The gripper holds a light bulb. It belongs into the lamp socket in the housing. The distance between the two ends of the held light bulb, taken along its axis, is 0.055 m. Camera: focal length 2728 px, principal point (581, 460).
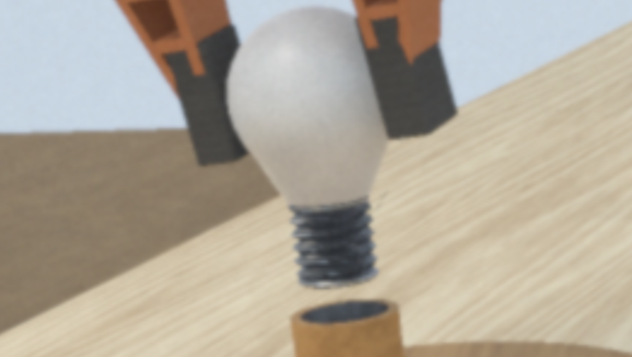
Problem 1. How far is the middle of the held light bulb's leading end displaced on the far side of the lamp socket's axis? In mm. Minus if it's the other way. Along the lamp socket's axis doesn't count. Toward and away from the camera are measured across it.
0
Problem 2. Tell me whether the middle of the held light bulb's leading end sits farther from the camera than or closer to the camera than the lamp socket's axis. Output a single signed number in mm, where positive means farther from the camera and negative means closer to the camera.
0
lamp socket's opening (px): (344, 312)
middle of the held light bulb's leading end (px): (338, 279)
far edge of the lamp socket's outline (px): (343, 302)
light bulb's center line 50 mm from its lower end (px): (307, 31)
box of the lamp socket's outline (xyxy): [299, 301, 389, 324]
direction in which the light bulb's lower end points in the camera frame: [0.10, 0.95, 0.29]
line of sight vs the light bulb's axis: 78°
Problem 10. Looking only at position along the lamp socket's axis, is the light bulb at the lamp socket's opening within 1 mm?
no
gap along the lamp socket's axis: 7 mm
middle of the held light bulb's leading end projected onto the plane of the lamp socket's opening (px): (342, 312)
